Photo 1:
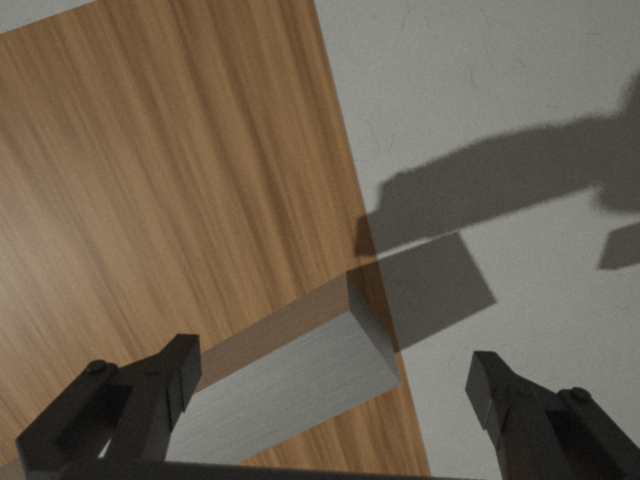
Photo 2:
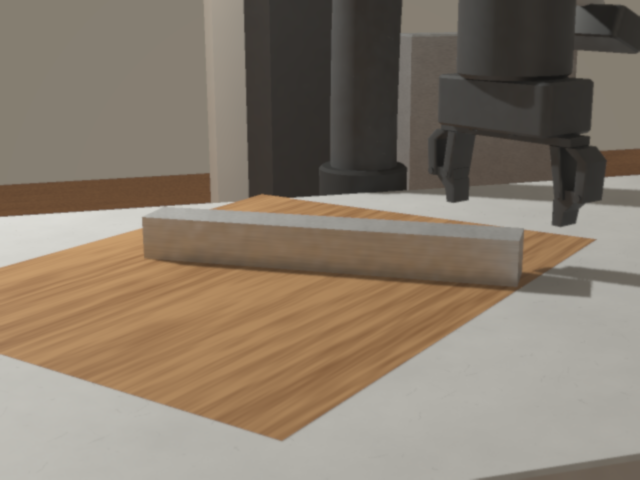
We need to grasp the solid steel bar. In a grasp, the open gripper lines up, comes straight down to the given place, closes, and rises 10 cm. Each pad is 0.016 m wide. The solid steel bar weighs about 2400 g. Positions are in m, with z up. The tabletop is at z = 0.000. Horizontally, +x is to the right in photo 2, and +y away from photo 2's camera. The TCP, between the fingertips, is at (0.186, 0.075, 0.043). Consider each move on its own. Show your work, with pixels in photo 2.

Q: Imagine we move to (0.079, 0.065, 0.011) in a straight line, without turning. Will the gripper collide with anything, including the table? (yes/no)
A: Path of the gripper's tip: (507, 212) to (350, 263)
Height above the table: 0.043 m to 0.011 m
After 0.043 m, a finger hits the solid steel bar at (400, 220).
Answer: yes

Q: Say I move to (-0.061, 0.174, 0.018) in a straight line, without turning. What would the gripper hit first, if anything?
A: Path of the gripper's tip: (507, 212) to (167, 218)
Height above the table: 0.043 m to 0.018 m
After 0.128 m, a finger hits the solid steel bar at (378, 224).
Answer: The solid steel bar
